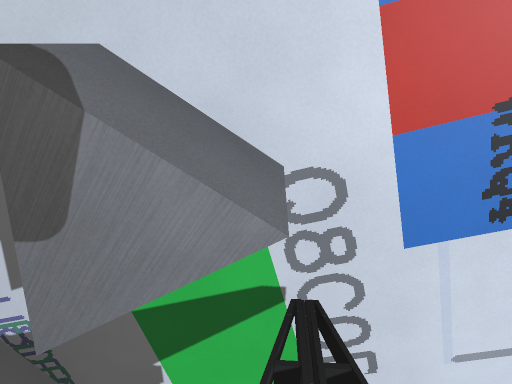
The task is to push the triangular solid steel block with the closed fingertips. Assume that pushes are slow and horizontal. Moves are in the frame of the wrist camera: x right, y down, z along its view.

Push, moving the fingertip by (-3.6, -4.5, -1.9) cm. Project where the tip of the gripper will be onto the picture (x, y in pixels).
(188, 175)

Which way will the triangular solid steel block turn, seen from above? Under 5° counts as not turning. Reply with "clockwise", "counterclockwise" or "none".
counterclockwise
